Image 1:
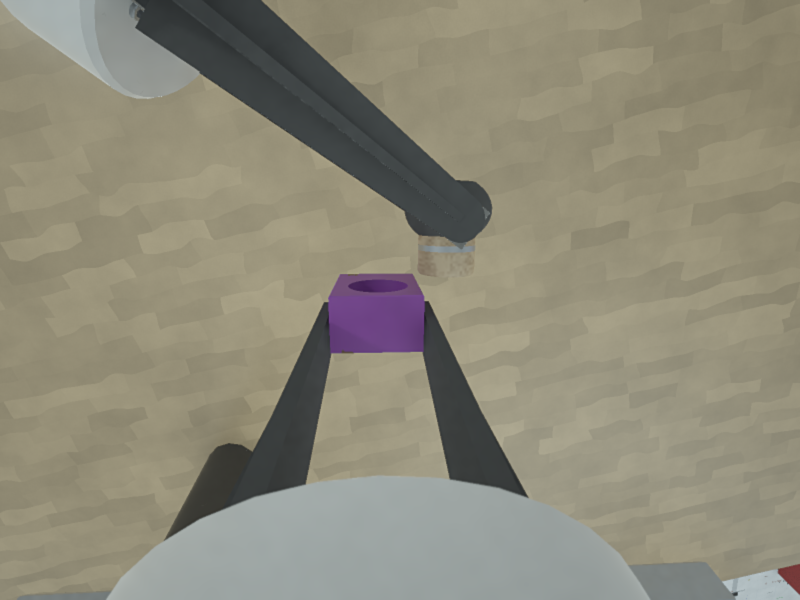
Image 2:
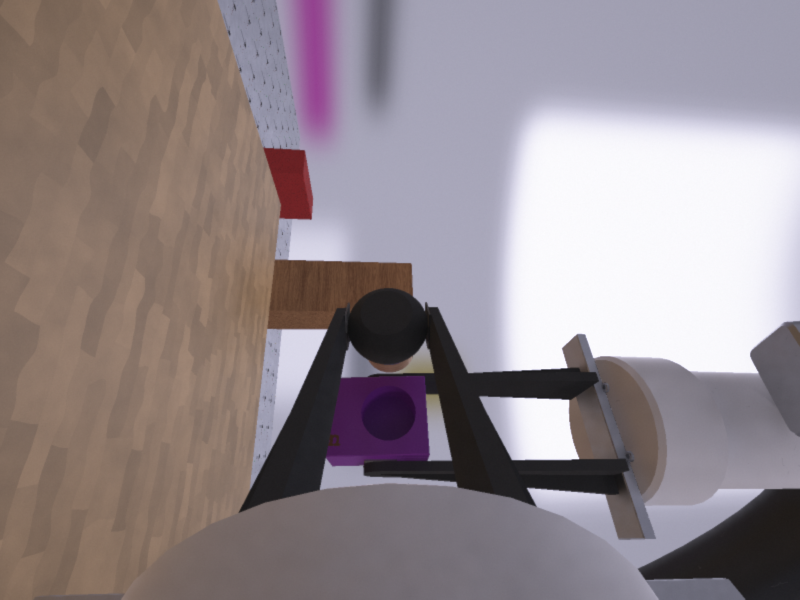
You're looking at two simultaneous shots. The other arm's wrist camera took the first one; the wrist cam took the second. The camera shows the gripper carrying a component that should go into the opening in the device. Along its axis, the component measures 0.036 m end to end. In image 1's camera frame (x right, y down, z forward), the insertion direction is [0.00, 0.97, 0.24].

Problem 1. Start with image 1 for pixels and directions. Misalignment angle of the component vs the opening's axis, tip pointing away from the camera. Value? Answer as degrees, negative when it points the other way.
-2
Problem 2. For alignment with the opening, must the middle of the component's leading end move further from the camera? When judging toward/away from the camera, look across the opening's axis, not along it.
no
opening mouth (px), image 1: x=378, y=285
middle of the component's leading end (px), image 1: x=445, y=273
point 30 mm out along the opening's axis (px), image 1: x=377, y=212
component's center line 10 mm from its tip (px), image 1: x=446, y=248
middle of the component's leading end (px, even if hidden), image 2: x=390, y=351
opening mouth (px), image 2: x=388, y=412
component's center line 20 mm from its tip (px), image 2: x=388, y=331
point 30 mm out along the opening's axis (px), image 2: x=387, y=388
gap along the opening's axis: 5.3 mm
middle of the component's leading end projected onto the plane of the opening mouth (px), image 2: x=390, y=355
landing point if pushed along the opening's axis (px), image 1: x=445, y=285
